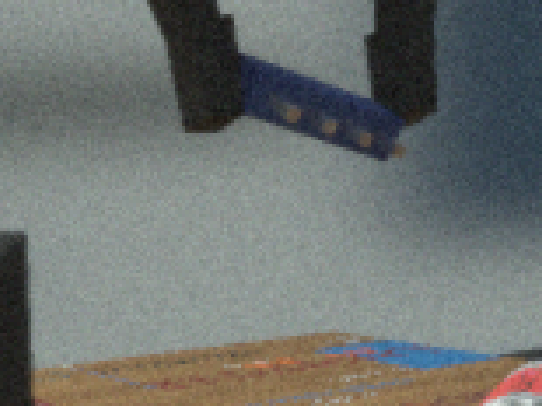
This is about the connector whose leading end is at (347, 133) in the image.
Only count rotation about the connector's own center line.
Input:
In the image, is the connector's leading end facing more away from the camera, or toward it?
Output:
toward
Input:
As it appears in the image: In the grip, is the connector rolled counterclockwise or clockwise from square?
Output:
clockwise
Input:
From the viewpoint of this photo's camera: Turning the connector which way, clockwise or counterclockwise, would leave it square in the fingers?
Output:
counterclockwise
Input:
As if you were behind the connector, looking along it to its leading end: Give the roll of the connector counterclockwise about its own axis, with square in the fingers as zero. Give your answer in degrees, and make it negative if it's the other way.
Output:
19
